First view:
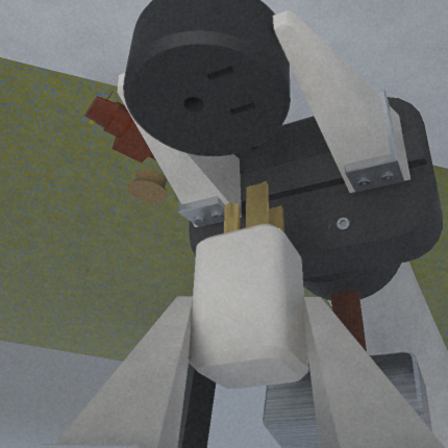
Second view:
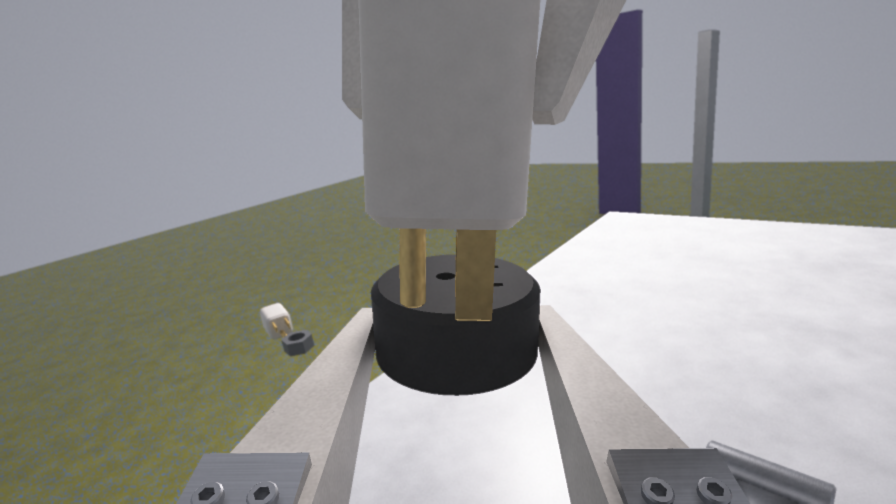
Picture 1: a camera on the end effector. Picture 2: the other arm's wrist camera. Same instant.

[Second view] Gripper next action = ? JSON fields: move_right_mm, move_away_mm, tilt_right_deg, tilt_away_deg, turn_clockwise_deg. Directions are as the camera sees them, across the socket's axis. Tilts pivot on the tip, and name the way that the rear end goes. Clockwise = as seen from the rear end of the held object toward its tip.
{"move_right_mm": 5.3, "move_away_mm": 35.3, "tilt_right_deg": -2, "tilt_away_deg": -2, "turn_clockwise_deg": 0}
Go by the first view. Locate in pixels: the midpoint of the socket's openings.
(213, 97)
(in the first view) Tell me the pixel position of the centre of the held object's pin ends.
(249, 201)
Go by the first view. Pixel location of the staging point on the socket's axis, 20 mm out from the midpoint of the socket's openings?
(209, 160)
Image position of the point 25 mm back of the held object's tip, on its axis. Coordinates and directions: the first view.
(249, 273)
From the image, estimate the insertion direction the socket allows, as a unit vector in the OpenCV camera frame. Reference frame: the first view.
[0.03, -0.87, 0.49]
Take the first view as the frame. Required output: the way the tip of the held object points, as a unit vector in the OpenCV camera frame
[0.01, -0.84, 0.54]
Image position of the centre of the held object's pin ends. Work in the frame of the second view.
(444, 304)
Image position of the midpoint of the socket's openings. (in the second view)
(468, 275)
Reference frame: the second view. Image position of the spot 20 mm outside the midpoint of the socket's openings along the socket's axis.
(467, 201)
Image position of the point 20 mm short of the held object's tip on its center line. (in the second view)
(446, 198)
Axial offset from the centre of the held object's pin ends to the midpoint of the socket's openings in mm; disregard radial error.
8.3 mm
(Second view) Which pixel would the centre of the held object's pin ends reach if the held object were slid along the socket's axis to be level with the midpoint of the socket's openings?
(445, 344)
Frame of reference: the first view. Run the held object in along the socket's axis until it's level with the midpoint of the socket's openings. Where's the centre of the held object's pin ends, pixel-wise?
(250, 179)
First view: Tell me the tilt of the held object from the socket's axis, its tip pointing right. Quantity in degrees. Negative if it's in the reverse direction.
-1
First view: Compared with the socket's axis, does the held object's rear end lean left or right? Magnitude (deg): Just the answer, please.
right, 1°
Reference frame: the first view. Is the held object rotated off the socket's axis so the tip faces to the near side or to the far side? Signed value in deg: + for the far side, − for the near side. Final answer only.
+3
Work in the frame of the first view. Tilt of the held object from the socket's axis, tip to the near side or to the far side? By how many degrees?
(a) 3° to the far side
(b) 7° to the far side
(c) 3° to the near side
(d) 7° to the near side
a
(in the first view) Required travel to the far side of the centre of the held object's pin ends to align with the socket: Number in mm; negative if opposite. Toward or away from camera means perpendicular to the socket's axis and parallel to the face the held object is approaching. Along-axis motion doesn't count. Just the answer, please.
-33.9
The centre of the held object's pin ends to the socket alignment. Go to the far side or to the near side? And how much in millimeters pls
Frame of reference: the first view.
near side, 33.9 mm
